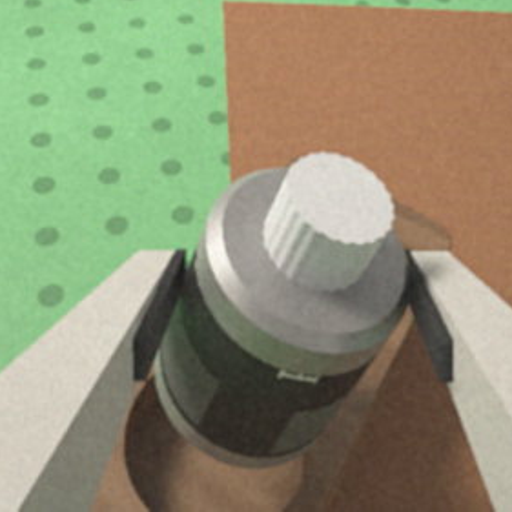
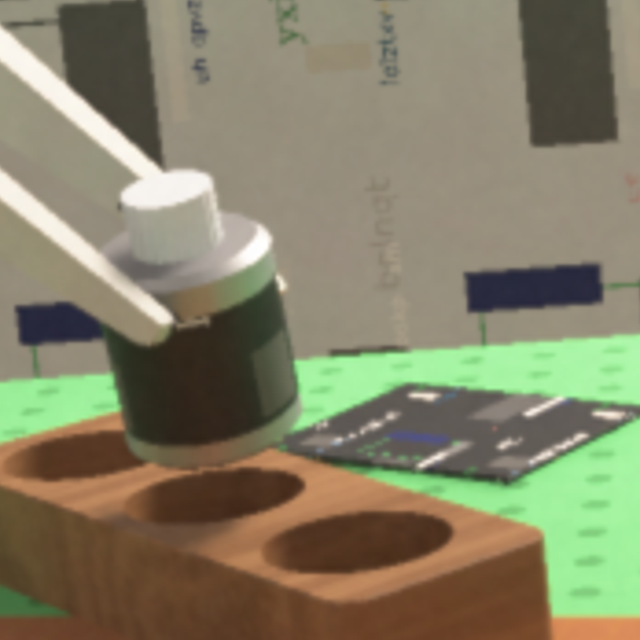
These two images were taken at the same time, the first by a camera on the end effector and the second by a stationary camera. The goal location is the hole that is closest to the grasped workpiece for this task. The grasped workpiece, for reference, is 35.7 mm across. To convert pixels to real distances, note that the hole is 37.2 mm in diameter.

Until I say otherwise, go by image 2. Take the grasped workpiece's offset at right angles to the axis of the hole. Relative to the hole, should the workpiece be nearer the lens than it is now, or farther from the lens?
Farther
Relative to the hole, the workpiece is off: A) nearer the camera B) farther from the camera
A
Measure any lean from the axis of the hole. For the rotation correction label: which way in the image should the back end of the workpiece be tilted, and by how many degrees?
Right, 5°
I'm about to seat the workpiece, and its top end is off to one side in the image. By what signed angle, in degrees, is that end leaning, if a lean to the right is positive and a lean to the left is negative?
-5°
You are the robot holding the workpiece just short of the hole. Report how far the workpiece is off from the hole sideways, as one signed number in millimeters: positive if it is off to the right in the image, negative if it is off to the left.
+2.0 mm
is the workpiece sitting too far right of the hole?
yes
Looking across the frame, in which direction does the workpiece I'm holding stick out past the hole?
To the right.
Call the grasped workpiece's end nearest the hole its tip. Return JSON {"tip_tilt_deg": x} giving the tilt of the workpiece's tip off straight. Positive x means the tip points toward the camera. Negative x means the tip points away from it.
{"tip_tilt_deg": -11}
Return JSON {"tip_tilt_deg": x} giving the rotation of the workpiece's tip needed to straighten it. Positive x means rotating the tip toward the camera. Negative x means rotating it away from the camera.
{"tip_tilt_deg": 11}
